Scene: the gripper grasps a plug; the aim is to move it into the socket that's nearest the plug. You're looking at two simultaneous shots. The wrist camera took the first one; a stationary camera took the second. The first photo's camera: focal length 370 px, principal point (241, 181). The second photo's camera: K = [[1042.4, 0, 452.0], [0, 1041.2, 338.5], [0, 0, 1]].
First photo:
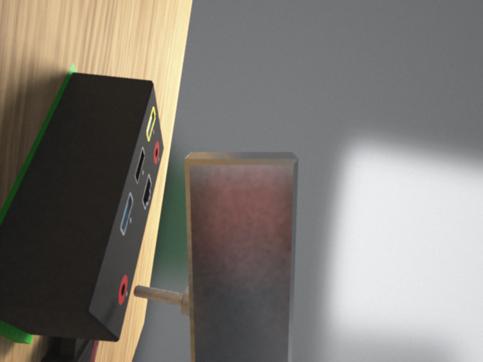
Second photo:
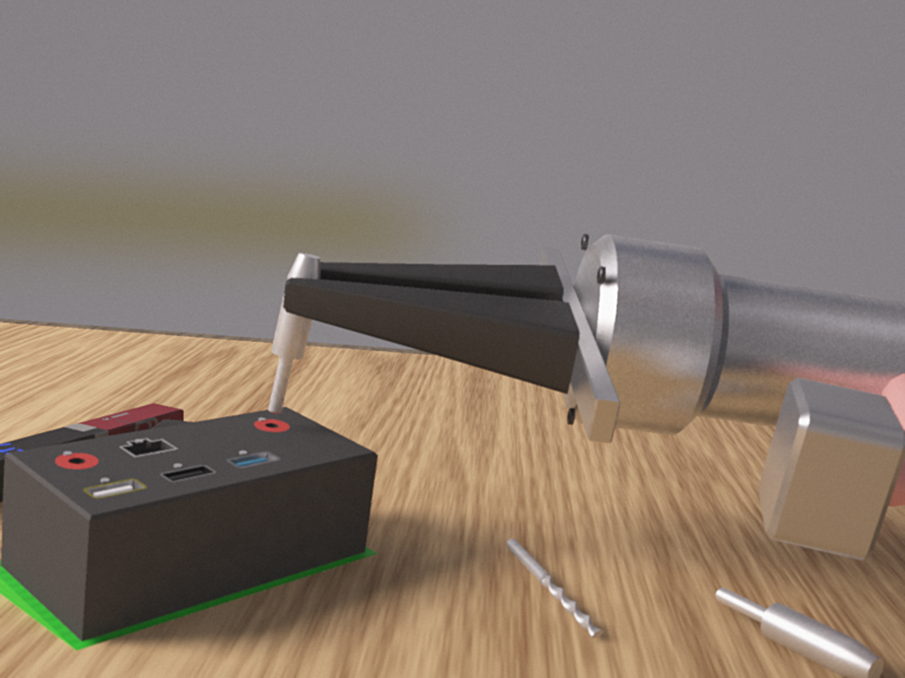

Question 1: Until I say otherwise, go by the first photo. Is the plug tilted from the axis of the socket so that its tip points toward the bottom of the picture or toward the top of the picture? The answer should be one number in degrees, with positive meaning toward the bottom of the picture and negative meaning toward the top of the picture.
-6
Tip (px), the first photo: (135, 290)
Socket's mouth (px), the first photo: (123, 289)
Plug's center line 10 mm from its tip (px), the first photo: (162, 295)
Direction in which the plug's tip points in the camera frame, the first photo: [-0.98, -0.18, 0.06]
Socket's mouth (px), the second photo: (271, 425)
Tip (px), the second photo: (274, 412)
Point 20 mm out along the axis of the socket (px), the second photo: (278, 361)
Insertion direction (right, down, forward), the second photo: [-0.14, 0.96, 0.25]
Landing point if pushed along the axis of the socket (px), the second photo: (273, 426)
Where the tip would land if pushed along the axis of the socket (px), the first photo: (122, 289)
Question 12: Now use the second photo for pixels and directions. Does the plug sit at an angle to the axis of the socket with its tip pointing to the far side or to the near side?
Near side
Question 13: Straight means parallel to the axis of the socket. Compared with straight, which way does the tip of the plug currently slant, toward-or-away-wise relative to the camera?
Toward the camera
